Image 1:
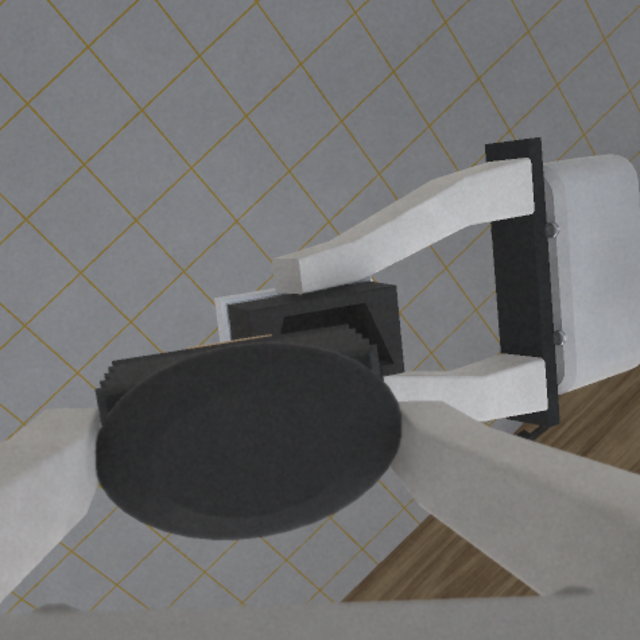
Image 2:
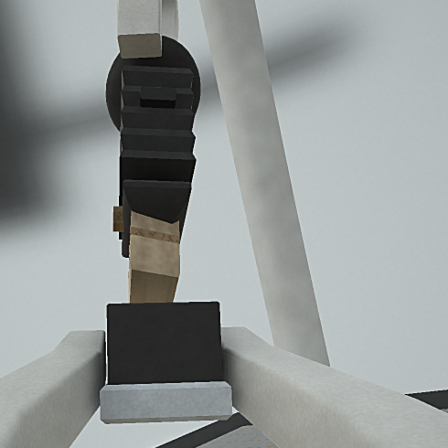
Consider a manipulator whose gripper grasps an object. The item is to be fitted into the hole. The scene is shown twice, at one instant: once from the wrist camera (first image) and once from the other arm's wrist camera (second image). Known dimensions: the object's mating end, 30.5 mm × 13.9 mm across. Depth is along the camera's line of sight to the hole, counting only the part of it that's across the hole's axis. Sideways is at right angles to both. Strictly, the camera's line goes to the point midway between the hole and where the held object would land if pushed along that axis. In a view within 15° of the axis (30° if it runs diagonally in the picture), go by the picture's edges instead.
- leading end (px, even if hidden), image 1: [233, 368]
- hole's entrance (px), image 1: [329, 342]
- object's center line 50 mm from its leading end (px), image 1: [243, 414]
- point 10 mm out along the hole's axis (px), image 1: [345, 348]
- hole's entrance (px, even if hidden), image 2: [158, 310]
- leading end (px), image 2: [153, 290]
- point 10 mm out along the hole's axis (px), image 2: [157, 269]
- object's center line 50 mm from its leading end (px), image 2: [153, 146]
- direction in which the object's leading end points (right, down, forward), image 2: [0.01, 0.92, -0.40]
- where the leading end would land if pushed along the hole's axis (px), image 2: [153, 319]
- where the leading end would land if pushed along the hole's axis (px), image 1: [223, 363]
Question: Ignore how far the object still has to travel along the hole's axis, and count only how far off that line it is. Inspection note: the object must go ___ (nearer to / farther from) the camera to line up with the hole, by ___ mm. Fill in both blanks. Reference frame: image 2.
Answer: Nearer to, 28.8 mm
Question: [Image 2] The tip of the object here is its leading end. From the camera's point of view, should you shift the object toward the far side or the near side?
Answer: The near side
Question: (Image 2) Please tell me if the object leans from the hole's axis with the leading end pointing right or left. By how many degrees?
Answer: left, 1°
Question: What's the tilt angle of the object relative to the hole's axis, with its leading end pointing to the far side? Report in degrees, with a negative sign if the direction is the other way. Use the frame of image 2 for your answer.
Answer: -15
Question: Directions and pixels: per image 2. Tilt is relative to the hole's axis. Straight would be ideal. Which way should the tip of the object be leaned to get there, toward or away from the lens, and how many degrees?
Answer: Away from the lens, 15°
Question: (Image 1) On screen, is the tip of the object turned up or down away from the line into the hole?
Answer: up
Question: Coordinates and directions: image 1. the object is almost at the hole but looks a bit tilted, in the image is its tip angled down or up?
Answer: its tip is angled up.
